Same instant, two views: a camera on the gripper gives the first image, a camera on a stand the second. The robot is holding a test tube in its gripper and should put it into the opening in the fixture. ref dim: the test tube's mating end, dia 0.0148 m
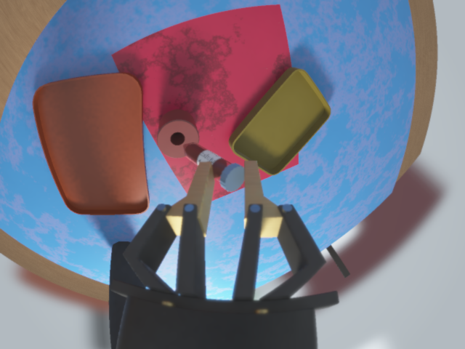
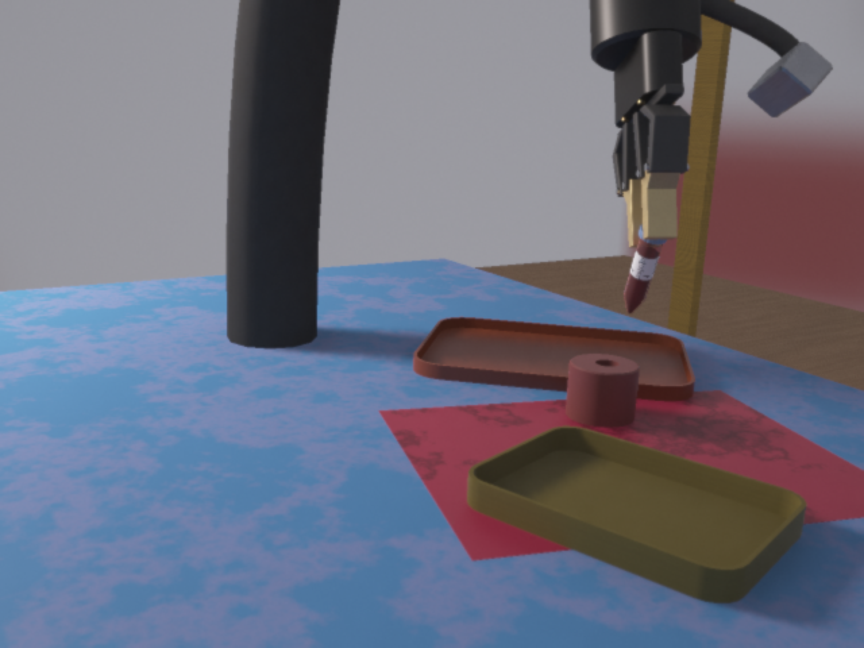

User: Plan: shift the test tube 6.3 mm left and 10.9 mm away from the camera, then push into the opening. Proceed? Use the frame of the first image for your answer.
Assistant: No. Swing the test tube's rear end 24.5° left and 4.7° away from the camera, pivoting on its tip. Then make that move, and push it straight in.
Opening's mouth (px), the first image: [177, 138]
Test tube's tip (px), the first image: [184, 145]
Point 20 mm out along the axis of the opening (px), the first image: [178, 147]
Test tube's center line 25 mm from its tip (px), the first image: [199, 155]
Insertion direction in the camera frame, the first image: [-0.29, -0.60, 0.74]
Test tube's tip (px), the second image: [629, 312]
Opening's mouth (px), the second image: [607, 363]
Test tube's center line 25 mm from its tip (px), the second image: [638, 283]
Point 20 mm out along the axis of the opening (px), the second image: [609, 335]
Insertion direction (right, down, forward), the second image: [-0.04, 0.97, 0.25]
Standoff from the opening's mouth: 38.3 mm
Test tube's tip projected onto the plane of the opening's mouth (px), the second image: [624, 366]
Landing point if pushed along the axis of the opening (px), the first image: [182, 129]
